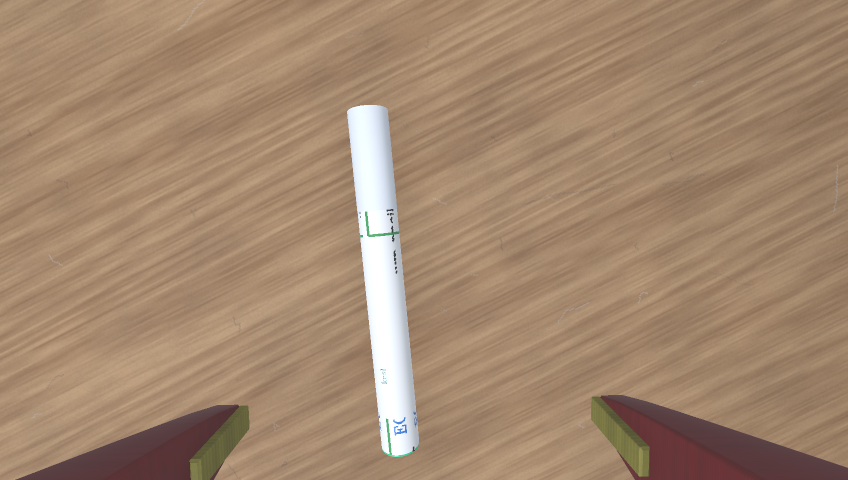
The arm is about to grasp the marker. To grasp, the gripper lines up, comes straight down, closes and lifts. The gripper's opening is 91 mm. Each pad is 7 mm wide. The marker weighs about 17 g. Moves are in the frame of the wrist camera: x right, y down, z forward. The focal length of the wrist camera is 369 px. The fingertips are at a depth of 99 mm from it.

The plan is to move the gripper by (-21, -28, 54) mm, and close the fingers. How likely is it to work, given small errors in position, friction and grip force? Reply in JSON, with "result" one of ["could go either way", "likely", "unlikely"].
{"result": "likely"}
